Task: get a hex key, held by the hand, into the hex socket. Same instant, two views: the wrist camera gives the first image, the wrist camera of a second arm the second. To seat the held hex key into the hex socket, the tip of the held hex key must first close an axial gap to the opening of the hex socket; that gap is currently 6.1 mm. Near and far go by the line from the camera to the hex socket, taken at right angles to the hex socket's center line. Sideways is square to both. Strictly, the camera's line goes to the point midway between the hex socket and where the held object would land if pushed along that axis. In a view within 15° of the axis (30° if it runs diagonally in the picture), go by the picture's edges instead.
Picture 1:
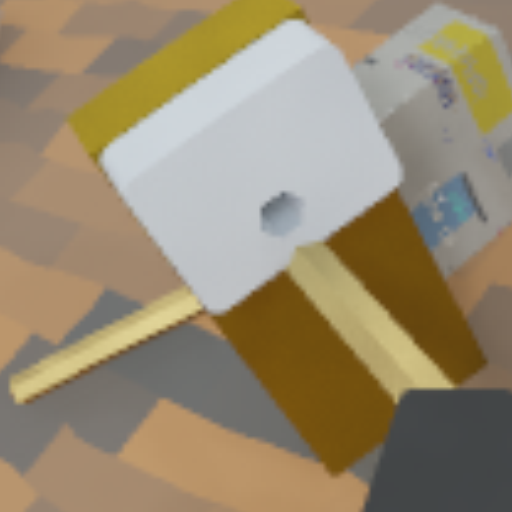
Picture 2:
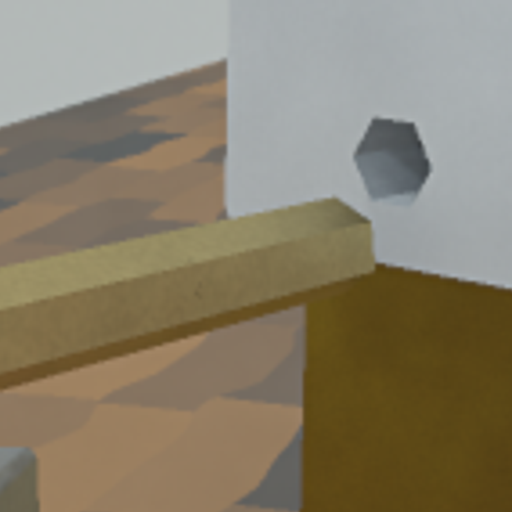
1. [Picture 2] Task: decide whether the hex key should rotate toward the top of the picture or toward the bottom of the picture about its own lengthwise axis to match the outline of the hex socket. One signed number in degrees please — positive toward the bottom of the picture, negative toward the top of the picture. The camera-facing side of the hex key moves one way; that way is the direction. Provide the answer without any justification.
-23
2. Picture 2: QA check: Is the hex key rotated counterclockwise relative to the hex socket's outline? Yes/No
No
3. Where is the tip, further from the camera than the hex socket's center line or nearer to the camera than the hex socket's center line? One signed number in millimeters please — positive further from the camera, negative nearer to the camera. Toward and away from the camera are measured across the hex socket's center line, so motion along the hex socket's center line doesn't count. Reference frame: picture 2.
3.3
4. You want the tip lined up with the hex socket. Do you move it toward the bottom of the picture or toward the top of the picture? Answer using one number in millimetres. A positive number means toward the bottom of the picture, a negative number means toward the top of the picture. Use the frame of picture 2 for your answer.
-6.7
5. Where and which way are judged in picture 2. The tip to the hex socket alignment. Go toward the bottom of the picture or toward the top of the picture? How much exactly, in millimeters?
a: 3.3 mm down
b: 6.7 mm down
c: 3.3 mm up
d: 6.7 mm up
d
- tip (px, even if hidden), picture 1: (308, 260)
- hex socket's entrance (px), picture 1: (282, 214)
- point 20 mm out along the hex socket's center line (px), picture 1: (329, 267)
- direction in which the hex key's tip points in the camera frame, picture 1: [-0.50, -0.58, 0.64]
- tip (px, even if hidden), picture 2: (343, 244)
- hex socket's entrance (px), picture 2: (392, 162)
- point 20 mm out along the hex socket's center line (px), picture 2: (258, 188)
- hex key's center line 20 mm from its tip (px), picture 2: (201, 279)
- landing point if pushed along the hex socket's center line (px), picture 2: (380, 234)
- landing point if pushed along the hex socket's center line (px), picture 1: (295, 245)
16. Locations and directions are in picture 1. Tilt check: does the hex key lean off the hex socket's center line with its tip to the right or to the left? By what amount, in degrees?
0 degrees
